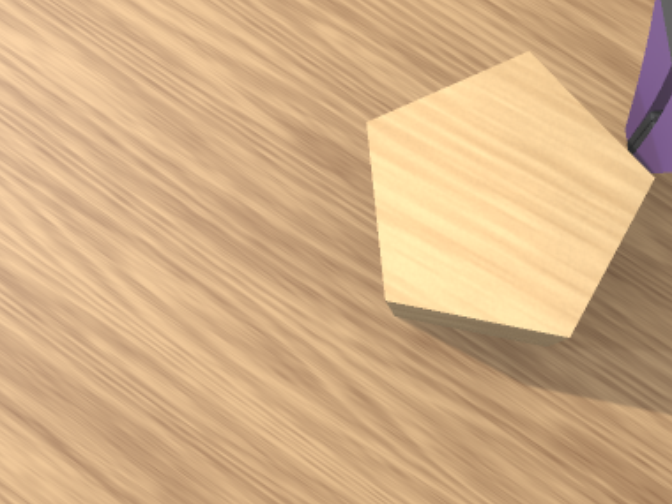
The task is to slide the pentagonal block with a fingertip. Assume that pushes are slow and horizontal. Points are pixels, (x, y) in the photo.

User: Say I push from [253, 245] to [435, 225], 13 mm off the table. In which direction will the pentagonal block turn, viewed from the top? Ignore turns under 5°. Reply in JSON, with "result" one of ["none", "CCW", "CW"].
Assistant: {"result": "none"}
